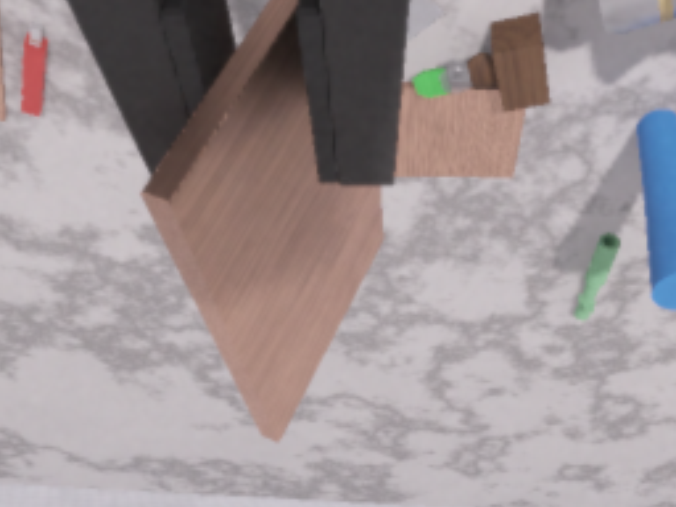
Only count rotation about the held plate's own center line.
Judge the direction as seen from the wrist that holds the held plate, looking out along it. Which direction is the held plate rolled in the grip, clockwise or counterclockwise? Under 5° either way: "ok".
clockwise
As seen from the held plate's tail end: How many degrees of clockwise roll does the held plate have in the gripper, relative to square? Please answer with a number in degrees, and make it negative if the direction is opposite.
23
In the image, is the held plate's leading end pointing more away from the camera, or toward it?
away
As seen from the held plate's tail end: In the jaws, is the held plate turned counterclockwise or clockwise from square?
clockwise
